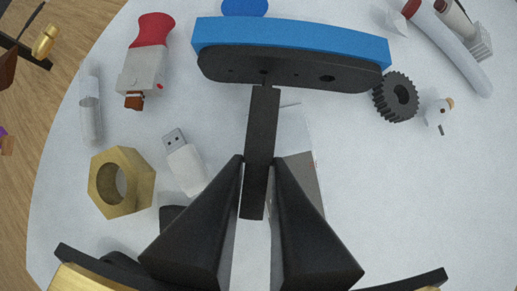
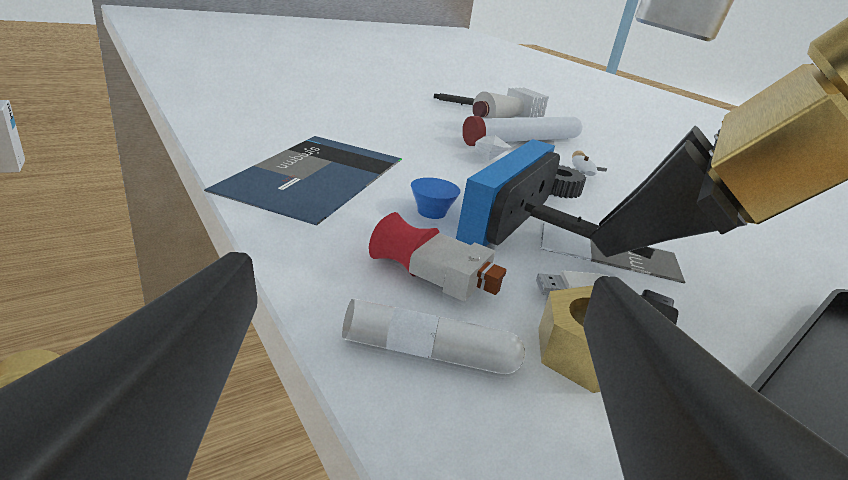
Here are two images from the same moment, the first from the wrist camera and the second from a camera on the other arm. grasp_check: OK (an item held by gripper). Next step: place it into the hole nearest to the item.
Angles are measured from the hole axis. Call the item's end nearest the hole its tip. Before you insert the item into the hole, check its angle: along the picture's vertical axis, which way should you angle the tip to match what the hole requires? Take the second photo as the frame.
Down

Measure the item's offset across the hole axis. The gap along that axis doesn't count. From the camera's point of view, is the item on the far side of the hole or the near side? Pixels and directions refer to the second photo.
The far side

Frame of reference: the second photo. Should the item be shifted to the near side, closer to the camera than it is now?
Yes

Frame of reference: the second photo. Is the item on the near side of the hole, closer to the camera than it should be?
No

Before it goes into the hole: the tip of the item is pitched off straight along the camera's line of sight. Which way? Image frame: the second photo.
Away from the lens

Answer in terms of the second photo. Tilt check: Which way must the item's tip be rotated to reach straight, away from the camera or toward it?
The tip must be rotated 2.9° toward the camera.
